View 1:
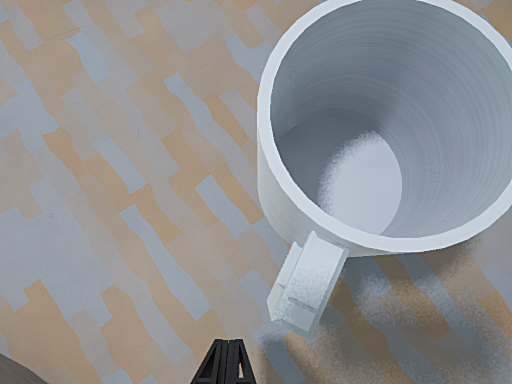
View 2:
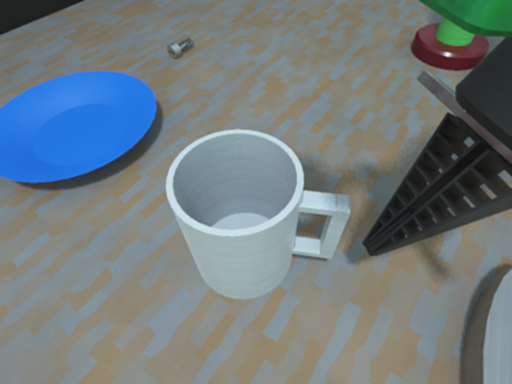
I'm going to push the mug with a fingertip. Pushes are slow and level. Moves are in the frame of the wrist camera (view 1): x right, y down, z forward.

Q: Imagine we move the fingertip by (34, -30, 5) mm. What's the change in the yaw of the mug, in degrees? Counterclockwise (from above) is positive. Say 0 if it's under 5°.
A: 11

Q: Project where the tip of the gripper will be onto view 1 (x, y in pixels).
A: (325, 255)

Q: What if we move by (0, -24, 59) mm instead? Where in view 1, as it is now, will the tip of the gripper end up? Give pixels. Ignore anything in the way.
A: (237, 250)

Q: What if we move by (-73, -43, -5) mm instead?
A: (4, 220)

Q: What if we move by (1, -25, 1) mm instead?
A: (231, 271)
